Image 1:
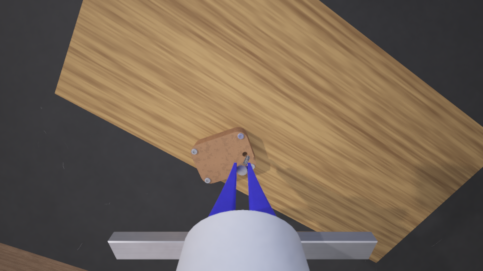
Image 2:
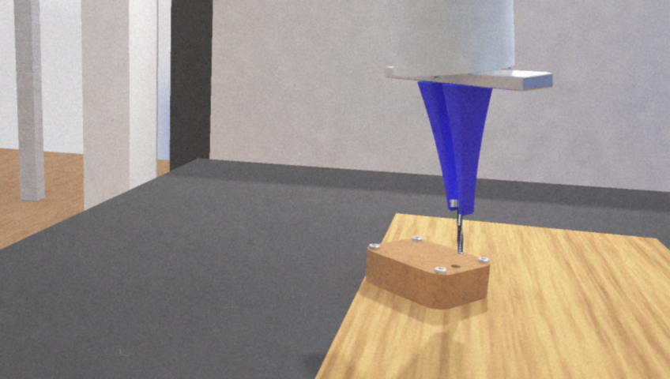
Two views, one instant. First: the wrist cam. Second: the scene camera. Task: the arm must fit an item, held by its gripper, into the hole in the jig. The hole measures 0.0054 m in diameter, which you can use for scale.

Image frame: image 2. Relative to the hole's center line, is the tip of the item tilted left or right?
right
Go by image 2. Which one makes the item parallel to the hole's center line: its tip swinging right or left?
left
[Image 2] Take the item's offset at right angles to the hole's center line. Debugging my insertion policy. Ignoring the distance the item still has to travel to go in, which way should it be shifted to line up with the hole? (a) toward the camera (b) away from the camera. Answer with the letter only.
b
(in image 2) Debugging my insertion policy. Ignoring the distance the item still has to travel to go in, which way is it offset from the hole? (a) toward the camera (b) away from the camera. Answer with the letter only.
a
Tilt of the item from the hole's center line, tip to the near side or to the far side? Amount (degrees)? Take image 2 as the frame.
near side, 11°
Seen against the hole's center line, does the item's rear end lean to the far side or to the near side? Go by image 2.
far side
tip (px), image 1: [247, 157]
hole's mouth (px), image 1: [244, 154]
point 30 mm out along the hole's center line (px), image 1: [245, 168]
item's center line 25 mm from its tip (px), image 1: [242, 168]
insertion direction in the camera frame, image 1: [0.00, -0.30, 0.95]
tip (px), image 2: [460, 253]
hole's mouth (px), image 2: [455, 266]
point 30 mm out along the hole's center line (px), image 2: [461, 210]
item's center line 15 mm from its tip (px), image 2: [459, 224]
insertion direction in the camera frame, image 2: [-0.06, 0.98, 0.19]
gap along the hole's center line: 8 mm
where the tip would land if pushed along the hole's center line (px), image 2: [458, 268]
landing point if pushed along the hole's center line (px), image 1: [247, 154]
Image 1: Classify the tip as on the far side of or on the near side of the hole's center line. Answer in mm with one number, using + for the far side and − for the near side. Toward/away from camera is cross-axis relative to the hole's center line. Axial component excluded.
0
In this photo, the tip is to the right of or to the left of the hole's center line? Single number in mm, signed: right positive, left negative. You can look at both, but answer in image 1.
3
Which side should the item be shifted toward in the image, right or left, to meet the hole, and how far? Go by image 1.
Left, 3 mm
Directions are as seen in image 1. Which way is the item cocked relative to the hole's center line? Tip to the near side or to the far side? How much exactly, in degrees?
far side, 1°
